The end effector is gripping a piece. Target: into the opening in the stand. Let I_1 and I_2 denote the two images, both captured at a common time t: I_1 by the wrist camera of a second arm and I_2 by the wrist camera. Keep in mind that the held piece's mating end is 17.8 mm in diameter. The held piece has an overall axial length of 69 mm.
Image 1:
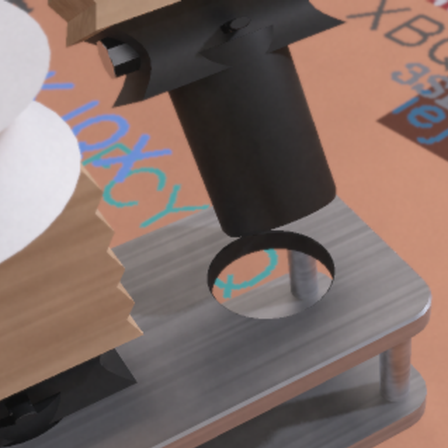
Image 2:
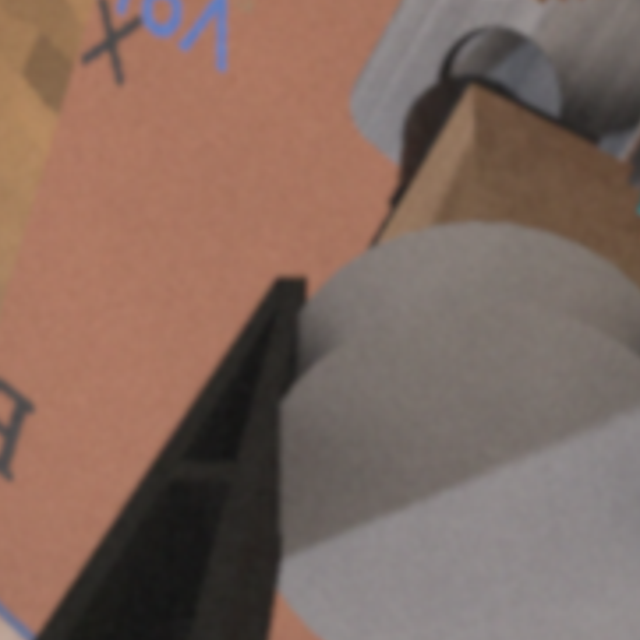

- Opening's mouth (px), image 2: (496,95)
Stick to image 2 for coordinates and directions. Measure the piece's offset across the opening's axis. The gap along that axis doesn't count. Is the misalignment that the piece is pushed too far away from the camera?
Yes
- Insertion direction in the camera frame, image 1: [0.04, 0.63, 0.78]
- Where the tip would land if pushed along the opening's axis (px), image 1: (285,255)
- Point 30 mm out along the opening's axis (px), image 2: (386,124)
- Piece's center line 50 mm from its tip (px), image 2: (476,361)
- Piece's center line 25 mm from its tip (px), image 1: (218,41)
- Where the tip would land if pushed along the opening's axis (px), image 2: (494,125)
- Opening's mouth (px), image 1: (270,272)
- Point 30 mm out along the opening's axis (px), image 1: (249,97)
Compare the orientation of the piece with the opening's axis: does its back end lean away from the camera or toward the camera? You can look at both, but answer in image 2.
Toward
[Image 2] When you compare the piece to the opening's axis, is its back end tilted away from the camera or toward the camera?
Toward
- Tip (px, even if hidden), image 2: (468,133)
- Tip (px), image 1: (281,214)
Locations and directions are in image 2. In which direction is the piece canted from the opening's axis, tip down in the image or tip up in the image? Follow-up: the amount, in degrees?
Up, 23°
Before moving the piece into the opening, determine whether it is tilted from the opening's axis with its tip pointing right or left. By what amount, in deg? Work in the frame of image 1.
Right, 14°
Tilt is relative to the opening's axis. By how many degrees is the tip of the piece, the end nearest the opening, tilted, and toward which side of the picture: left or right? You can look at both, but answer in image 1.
14° to the right
